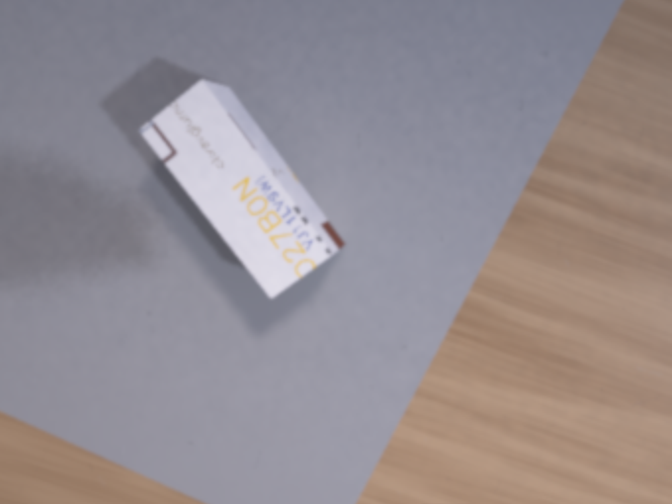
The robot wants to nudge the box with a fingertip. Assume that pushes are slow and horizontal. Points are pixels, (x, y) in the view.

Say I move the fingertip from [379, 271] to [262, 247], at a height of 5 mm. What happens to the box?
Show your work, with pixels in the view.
In the view, it goes mostly left.
The center of mass is at [249, 191]. Projected to the push's height, it's at [256, 190].
The push's line passes below the center of mass.
Pushing left, below the center of mass, turns it clockwise.
Answer: It slides, and turns clockwise by about 30° (seen from above).
